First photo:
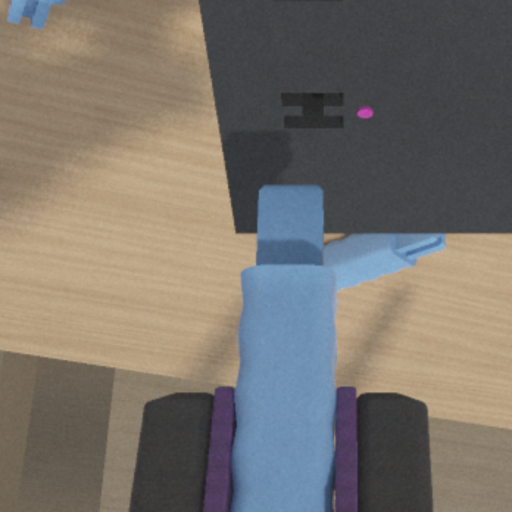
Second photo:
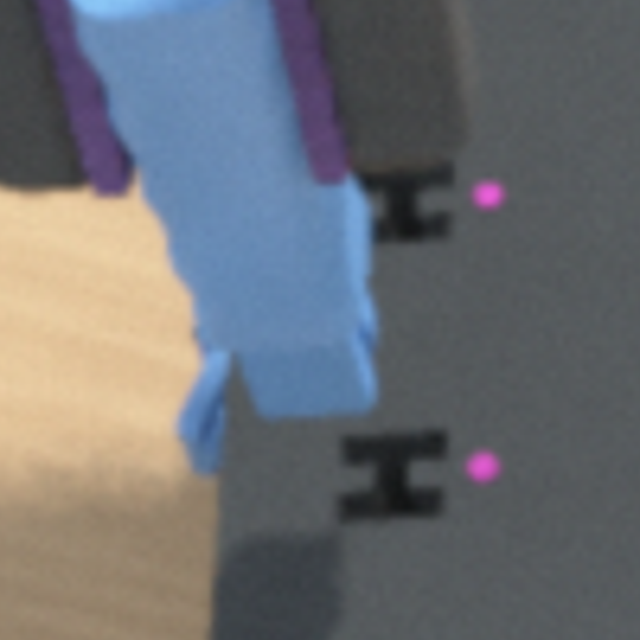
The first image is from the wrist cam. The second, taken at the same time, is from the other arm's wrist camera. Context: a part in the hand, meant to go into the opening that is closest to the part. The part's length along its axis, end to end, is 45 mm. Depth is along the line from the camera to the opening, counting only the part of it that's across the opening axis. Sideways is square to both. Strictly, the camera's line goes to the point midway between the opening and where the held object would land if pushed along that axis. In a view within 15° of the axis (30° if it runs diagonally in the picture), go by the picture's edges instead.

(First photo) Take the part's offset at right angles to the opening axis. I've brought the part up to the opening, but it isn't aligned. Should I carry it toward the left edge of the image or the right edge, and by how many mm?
The right edge, 2.4 mm

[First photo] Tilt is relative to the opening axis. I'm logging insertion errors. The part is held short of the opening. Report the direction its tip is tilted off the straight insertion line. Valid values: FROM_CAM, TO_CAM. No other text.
TO_CAM

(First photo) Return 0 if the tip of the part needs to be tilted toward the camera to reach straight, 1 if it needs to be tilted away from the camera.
1

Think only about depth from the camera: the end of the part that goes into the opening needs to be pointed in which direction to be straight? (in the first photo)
Away from the camera
